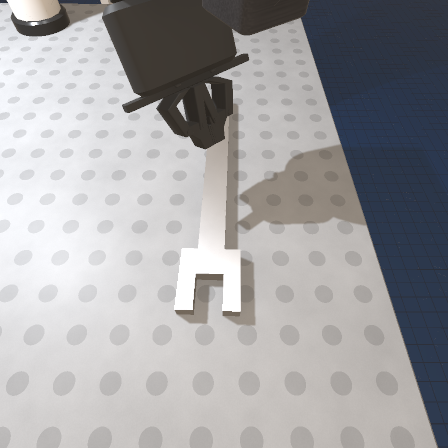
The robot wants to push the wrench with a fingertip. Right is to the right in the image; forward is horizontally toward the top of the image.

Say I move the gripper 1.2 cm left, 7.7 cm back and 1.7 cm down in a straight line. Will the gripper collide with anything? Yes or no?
No
